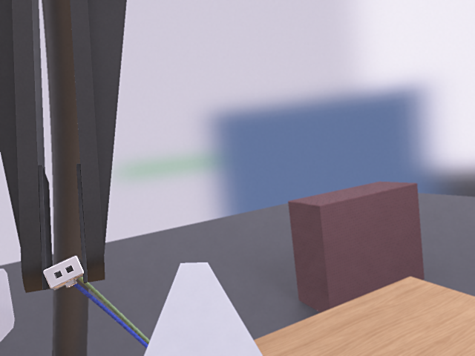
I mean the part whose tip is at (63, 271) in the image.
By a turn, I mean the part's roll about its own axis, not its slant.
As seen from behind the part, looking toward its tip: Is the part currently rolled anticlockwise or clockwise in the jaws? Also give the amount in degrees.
clockwise, 19 deg
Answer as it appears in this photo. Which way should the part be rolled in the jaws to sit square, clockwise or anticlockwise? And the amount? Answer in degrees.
clockwise, 19 deg
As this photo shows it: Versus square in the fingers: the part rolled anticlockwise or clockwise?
anticlockwise
